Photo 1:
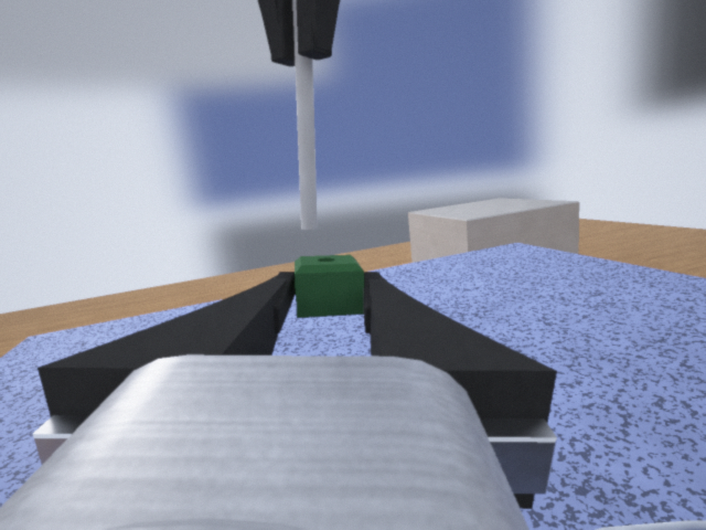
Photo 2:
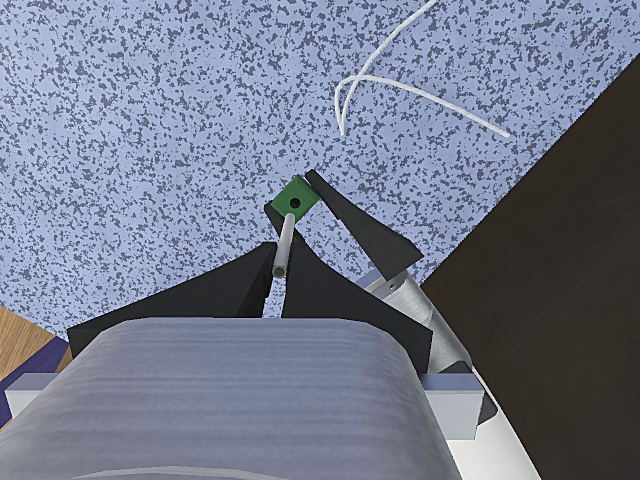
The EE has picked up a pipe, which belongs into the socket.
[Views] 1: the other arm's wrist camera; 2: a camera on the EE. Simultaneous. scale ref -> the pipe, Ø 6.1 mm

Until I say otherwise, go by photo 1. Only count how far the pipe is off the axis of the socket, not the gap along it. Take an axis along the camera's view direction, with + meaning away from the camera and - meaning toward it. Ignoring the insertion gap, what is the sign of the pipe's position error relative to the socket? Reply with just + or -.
-

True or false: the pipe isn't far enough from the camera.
True

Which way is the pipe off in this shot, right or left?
It's off to the left.

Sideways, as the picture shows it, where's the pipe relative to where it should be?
Too far left
